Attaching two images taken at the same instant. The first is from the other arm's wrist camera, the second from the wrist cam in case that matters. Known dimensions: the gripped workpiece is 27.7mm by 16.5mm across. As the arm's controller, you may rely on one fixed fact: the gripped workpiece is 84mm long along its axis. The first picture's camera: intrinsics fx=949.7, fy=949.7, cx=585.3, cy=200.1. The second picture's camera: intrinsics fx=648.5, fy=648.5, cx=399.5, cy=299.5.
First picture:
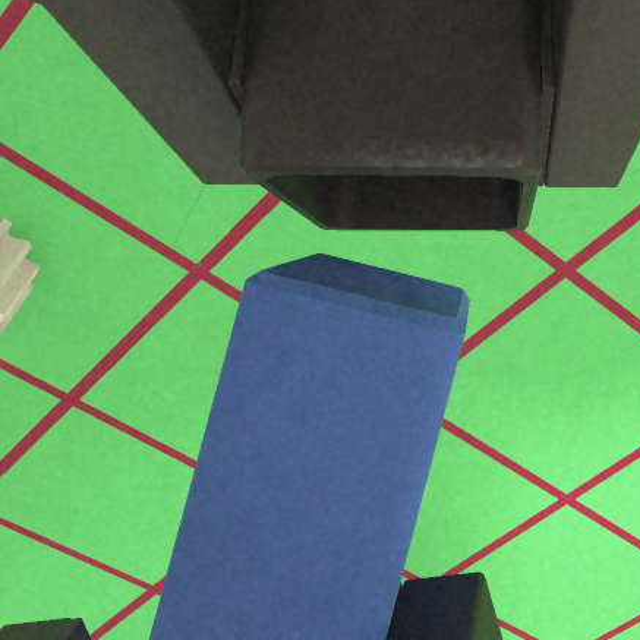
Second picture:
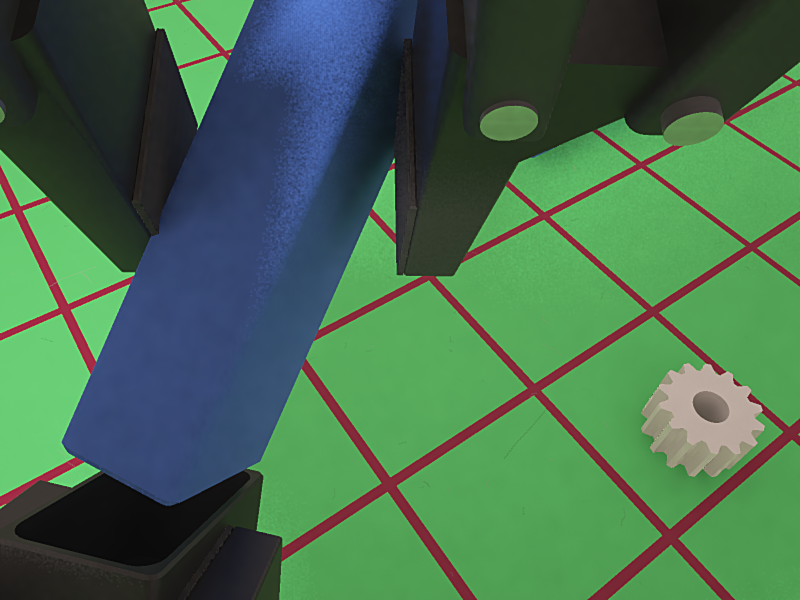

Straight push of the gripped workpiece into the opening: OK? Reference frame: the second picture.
Not yet. Swing the gripped workpiece's rear end 16 deg left, pivoting on its tip. Roll it 2 deg counterclockwise, as seen from its rear end. Move the gripped workpiece 2.4 mm left and 1.2 mm away from the camera. Then guide it straight in.
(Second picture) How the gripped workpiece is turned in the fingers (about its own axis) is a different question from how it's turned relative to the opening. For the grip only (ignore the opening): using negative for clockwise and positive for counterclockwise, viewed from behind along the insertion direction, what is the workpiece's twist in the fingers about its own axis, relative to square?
-15°
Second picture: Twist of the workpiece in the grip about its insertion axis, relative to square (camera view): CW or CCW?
CW
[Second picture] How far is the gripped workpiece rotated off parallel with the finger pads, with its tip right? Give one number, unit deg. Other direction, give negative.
-23
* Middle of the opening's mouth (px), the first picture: (410, 207)
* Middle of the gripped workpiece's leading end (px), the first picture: (378, 280)
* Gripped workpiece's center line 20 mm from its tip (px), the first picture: (318, 506)
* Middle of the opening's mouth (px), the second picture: (148, 498)
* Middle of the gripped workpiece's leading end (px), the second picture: (171, 457)
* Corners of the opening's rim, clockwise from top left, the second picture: (1, 533), (145, 448), (256, 473), (152, 571)
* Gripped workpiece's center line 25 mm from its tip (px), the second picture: (245, 289)
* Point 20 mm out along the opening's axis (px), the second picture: (163, 357)
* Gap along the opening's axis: 6.5 mm
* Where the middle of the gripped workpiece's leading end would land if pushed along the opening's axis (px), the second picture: (166, 502)
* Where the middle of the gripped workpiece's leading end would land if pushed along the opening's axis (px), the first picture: (380, 207)
